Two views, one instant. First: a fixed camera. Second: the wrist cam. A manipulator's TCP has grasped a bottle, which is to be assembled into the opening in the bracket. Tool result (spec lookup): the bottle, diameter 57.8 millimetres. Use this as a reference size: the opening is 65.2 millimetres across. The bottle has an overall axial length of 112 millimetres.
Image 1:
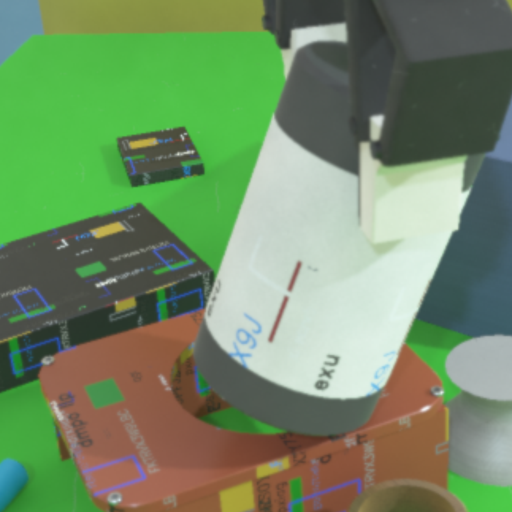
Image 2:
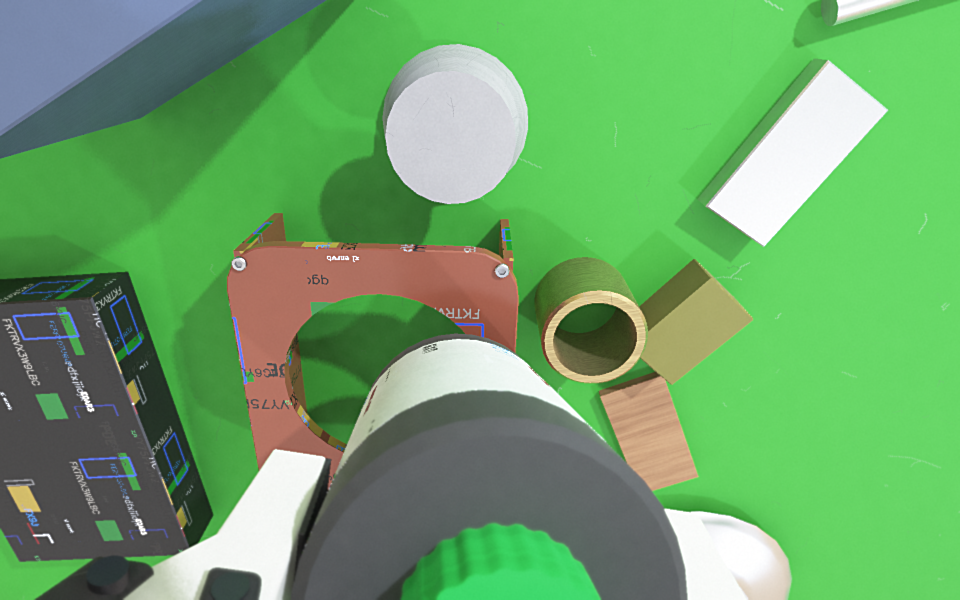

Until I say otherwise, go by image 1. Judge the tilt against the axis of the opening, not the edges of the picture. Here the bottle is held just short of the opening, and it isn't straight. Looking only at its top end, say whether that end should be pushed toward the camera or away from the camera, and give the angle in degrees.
Toward the camera, 3°
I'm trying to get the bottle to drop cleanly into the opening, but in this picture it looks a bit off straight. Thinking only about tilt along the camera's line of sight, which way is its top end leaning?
Away from the camera
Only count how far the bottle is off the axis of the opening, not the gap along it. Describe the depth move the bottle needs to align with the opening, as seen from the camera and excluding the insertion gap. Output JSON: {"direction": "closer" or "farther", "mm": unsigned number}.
{"direction": "farther", "mm": 24.3}
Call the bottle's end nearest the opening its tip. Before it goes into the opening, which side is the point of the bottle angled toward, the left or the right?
It's angled toward the left.
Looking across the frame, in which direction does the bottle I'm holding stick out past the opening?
To the right.
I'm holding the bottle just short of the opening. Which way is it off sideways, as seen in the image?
Right.
